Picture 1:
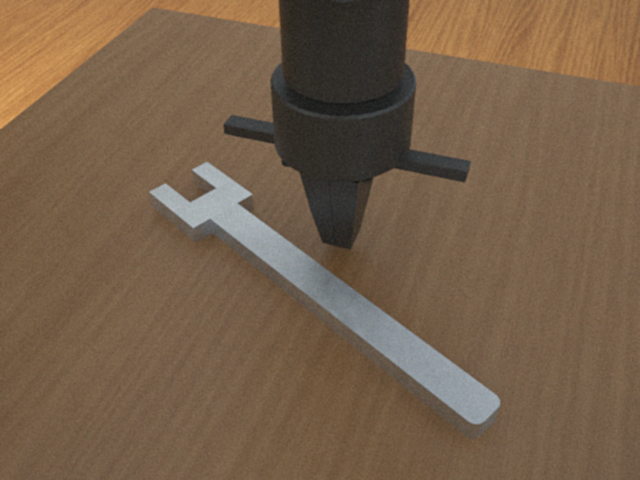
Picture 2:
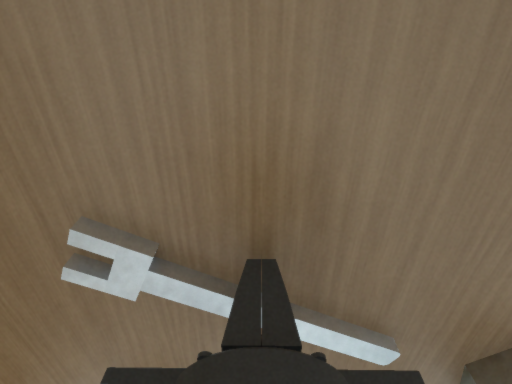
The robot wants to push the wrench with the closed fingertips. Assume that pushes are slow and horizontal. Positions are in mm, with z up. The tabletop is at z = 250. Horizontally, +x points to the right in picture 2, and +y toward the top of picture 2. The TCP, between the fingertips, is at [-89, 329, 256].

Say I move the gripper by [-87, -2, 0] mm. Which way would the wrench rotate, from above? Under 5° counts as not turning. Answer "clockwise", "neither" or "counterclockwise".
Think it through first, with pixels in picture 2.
The push goes from [261, 268] to [93, 268].
In picture 2, it goes mostly left.
The center of mass is at [238, 302].
The push's line passes above the center of mass.
Pushing left, above the center of mass, turns it counterclockwise.
Answer: counterclockwise

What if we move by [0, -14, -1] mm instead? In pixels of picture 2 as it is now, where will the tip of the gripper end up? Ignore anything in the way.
[261, 285]

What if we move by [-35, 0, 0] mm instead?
[192, 267]
